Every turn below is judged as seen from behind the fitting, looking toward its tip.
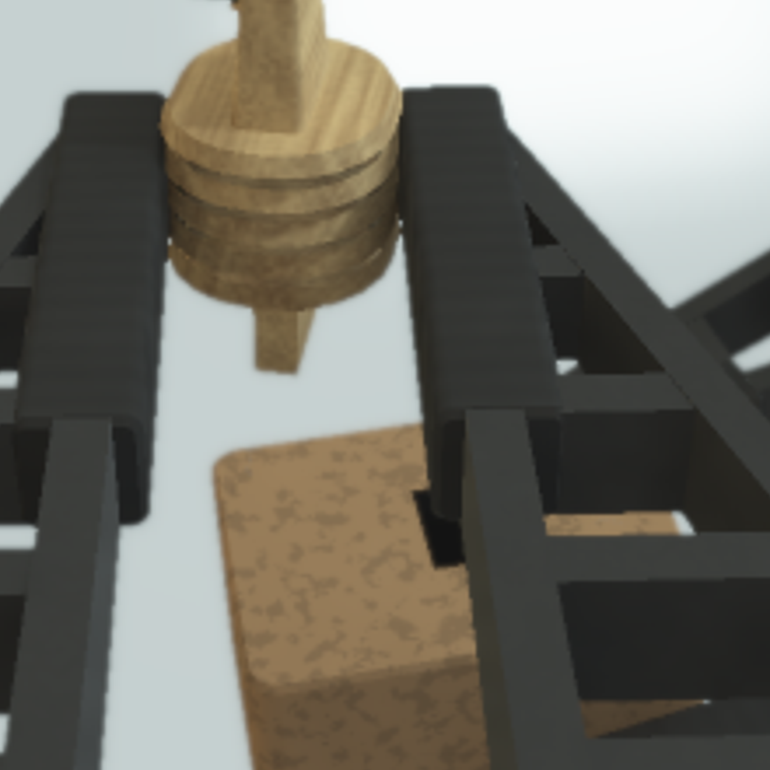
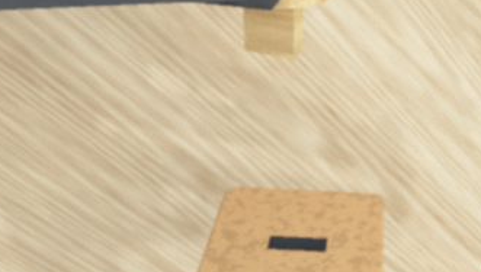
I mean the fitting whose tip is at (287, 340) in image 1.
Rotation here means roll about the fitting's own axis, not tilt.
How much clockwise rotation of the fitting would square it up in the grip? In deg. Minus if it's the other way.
-12
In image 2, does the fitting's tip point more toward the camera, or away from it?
Away
